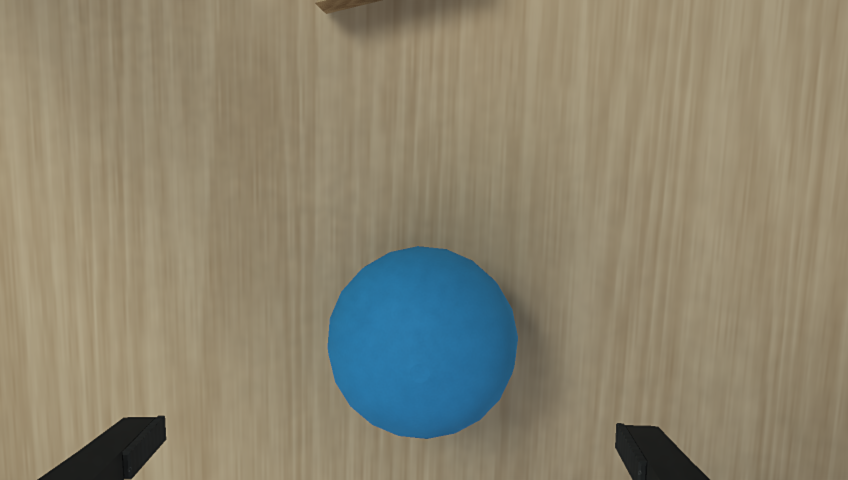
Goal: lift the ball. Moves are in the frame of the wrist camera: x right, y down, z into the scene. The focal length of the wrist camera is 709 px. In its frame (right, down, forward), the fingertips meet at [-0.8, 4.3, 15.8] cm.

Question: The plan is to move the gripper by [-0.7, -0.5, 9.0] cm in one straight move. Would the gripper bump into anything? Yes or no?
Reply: No

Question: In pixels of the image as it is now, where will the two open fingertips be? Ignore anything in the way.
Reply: [239, 345] and [525, 349]

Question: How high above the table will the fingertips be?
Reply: 4.9 cm
